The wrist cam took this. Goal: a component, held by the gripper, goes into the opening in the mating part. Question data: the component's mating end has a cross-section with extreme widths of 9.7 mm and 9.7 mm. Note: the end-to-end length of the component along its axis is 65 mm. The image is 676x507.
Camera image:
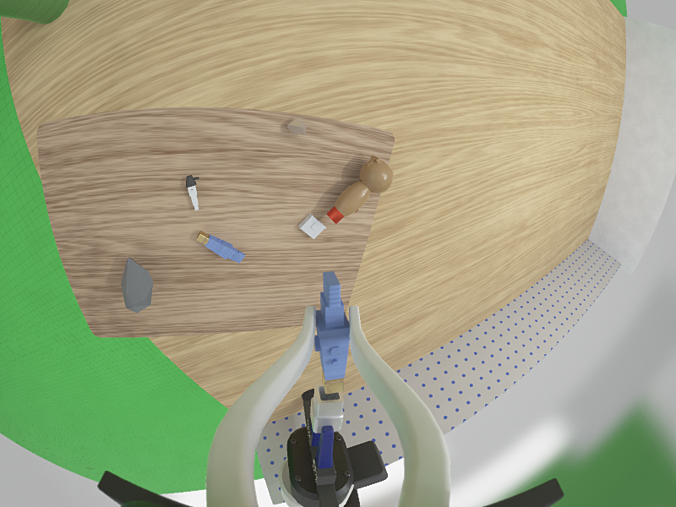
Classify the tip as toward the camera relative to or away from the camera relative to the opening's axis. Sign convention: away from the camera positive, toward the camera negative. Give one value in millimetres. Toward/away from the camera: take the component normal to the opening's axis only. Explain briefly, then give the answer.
Tip at (332, 386), opening at (328, 392)
Gap along the axis ≈ 7.4 mm
Pushed straight in, it lands at (331, 395)
Its miss has a component of 1.8 px toward the camera
Scale that way ≈ 1.34 px/mm
Offset = 1.8 / 1.34 = 1.3 mm
Answer: -1.3
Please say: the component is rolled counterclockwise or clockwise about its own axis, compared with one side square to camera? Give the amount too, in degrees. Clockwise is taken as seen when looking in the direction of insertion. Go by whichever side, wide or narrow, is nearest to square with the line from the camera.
Counterclockwise, 11°
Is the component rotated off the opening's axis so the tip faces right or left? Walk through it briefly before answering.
Tip at (332, 386)
50 mm back along its center line: (331, 308)
If it were straight, that would be at (343, 309)
The difference has a component of 11.7 px left
At about 2.34 px/mm, that's 11.7 / 2.34 = 5.0 mm
Its back end leans asin(5.0 / 50) = 6° that way, so its tip points right
Answer: Right
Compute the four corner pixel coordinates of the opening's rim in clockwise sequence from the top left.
(318, 386), (336, 385), (340, 399), (320, 400)
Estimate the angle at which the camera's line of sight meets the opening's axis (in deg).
40°
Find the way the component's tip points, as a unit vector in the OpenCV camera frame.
[0.00, 0.94, 0.35]
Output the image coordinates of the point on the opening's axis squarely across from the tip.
(330, 384)
